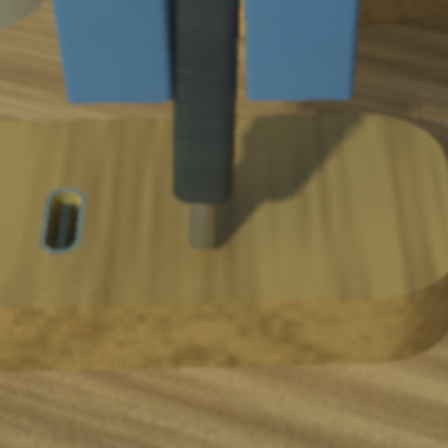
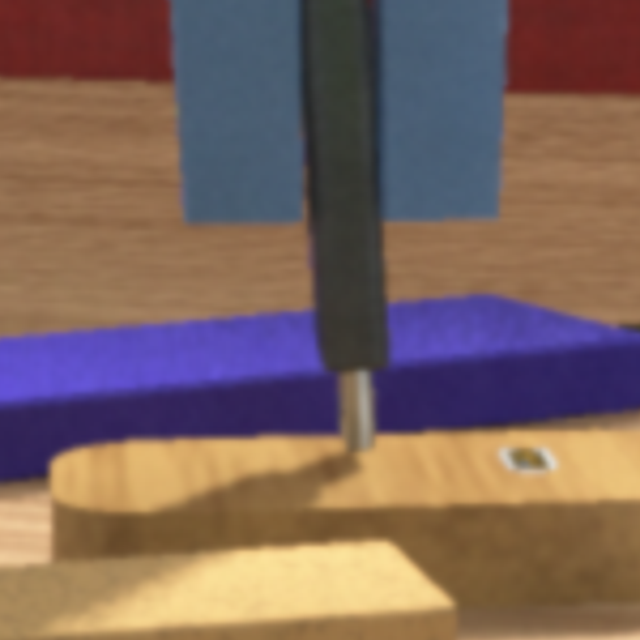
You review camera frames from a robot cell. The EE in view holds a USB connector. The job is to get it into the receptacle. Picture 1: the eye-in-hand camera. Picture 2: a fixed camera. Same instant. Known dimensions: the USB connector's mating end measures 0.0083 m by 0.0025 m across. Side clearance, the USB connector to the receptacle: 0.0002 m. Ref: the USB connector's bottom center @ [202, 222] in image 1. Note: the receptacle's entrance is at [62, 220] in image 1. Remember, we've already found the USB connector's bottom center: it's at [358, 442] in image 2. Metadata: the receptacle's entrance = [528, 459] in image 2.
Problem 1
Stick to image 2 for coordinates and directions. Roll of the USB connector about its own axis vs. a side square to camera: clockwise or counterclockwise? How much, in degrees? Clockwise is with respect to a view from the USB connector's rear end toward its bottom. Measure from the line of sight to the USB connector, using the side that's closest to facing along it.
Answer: counterclockwise, 3 deg
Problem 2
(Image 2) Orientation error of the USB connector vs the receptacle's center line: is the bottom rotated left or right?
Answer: right
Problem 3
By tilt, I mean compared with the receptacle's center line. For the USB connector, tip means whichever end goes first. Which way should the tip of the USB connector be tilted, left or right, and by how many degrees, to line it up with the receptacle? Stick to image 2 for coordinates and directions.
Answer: Left, 3 degrees
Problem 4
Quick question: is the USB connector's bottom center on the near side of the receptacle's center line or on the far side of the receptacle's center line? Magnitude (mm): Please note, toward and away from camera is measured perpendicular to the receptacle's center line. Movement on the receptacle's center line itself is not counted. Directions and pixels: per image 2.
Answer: far side, 1.0 mm
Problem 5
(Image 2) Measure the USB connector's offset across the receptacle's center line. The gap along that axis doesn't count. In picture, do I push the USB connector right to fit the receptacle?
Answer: Yes
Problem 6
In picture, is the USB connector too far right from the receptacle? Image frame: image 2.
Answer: No
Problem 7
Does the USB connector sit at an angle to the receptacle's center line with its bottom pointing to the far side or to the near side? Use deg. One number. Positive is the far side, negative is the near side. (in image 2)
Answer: 1
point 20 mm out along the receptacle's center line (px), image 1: [45, 52]
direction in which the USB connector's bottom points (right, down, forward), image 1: [-0.03, 0.86, 0.51]
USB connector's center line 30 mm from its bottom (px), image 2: [335, 79]
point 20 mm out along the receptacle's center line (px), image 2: [528, 218]
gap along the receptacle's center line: 1.3 mm
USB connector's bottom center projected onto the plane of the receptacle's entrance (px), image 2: [358, 458]
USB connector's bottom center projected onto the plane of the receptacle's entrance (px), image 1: [202, 233]
